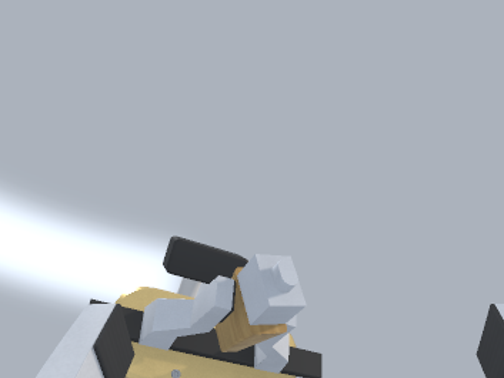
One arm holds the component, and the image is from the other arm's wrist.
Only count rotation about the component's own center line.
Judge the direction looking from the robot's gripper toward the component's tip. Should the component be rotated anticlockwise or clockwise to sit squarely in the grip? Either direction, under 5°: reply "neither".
anticlockwise

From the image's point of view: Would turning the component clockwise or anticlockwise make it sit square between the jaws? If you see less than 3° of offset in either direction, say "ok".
clockwise

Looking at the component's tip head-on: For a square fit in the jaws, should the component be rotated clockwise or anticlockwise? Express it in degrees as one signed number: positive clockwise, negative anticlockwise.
17
